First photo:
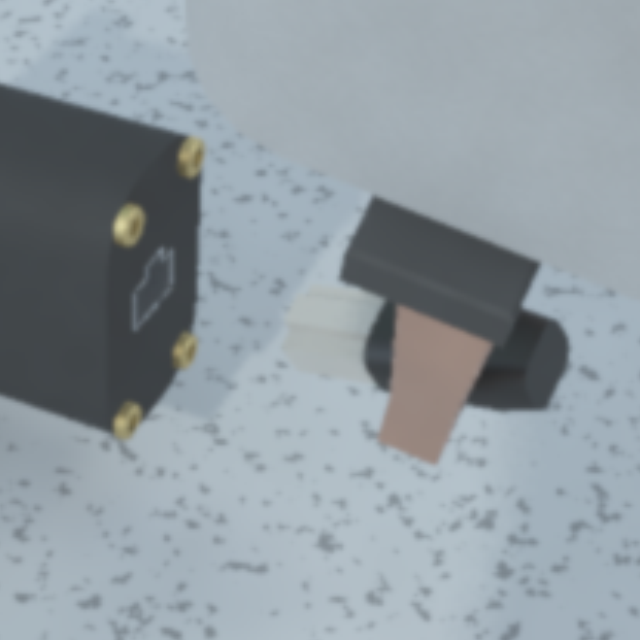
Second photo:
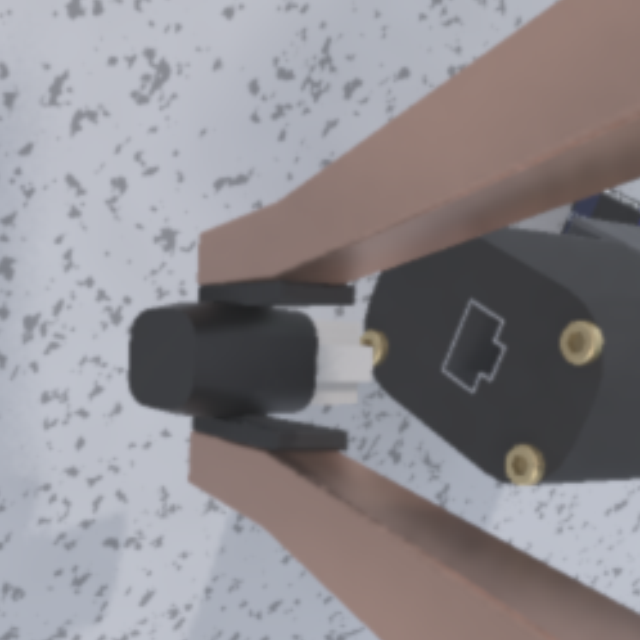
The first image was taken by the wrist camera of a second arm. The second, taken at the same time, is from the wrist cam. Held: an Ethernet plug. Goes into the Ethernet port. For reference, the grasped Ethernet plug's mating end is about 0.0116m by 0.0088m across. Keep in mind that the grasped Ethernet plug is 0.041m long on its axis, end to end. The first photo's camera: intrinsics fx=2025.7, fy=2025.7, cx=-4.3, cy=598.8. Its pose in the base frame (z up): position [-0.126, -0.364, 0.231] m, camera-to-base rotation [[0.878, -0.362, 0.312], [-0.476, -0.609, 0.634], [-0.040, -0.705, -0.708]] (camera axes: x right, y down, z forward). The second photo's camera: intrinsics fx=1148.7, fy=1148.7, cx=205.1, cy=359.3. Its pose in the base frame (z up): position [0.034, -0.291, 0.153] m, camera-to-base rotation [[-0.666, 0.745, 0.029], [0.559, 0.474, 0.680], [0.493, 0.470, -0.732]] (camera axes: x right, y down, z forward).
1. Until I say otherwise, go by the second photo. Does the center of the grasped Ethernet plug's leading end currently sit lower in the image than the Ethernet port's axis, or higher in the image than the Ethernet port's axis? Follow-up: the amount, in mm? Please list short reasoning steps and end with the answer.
Leading end at (340,362), Ethernet port at (472,346)
Gap along the axis ≈ 23.3 mm
Pushed straight in, it lands at (451,365)
Its miss has a component of 20.2 px toward the bottom of the picture
Scale that way ≈ 6.41 px/mm
Offset = 20.2 / 6.41 = 3.2 mm
Final answer: 3.2 mm lower

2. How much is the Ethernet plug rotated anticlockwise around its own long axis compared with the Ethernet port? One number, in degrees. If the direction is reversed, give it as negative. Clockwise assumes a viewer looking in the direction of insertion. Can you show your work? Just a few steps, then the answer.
Across its leading end, its midline runs from (338,401) to (342,322)
Matched to the Ethernet port, that would run from (323,396) to (356,327)
So it's rolled about 26° anticlockwise
Final answer: 26

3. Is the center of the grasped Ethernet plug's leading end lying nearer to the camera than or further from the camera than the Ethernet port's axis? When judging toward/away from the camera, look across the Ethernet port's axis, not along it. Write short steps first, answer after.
The second photo: leading end at (340,362), Ethernet port at (472,346)
The first photo: leading end at (303,327), Ethernet port at (153,289)
Let g be the gap along the axis, d the offset away from the second photo's camera, and s the offset downward in the second photo
s ≈ 3.2 mm
In the second photo it looks 18.6 mm out along the axis: 0.67 g + 0.74 d - 0.01 s = 18.6
In the first photo it looks 23.5 mm out along the axis: 0.93 g + 0.33 d + 0.15 s = 23.5
Solving: g = 23.3 mm, d = 4.1 mm
Final answer: further

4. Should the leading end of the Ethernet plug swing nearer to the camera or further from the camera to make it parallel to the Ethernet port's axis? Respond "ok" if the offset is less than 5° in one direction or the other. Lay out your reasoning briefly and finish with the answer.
If it were straight, the Ethernet plug would be seen about 49° from end-on
It's seen about 31° from end-on
Its rear end leans 49 - 31 = 18° nearer to the camera, so its leading end points further from the camera
Final answer: nearer

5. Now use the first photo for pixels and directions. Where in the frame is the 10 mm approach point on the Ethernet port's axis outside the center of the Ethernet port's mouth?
(212,307)

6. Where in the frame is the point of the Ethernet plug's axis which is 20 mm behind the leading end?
(418,345)

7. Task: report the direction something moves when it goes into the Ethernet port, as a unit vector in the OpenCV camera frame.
[-0.86, -0.34, 0.38]

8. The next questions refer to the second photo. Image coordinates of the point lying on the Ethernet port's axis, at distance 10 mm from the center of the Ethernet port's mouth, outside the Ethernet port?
(426,344)

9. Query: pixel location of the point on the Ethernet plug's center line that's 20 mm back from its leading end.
(261,360)

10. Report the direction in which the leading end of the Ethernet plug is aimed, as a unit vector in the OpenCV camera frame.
[0.61, 0.01, 0.79]

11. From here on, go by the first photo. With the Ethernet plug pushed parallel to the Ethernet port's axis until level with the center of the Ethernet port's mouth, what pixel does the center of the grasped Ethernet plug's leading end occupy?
(167,285)

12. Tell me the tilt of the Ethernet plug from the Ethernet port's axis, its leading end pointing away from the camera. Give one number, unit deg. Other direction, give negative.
16

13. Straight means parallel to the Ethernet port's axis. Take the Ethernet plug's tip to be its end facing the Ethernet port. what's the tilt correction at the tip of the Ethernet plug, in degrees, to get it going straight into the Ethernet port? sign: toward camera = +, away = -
+16°
